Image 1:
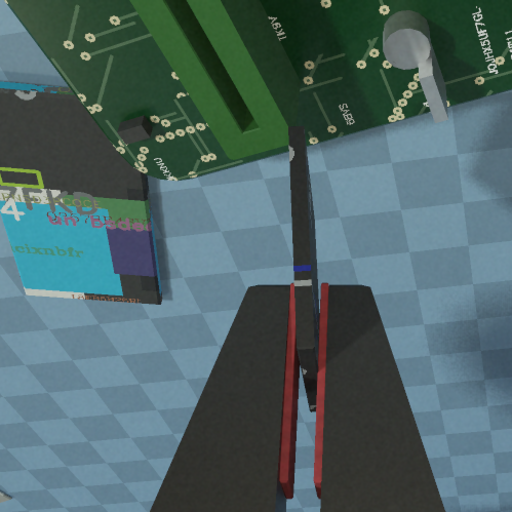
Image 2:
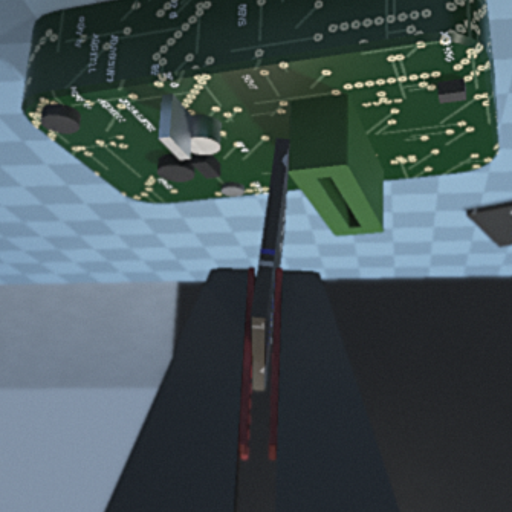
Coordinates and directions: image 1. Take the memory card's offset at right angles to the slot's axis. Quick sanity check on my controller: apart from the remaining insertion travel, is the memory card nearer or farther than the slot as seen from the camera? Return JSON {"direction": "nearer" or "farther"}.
{"direction": "farther"}
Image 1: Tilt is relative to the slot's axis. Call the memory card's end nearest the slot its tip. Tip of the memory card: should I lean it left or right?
Right.
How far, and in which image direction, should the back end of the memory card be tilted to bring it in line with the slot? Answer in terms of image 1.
7° to the left
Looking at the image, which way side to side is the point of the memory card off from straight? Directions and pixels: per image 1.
Left
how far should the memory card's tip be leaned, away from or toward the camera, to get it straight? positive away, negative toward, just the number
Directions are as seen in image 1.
+13°
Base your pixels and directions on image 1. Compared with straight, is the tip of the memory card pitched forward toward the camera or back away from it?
The tip is pitched forward toward the camera.
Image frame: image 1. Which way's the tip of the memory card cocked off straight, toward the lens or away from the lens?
Toward
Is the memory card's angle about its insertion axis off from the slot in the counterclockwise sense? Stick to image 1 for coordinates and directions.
No.
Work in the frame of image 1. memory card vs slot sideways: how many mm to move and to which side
14.7 mm, left
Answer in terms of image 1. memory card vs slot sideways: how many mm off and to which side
14.7 mm, right
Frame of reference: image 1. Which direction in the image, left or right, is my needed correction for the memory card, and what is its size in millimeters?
Left, 14.7 mm
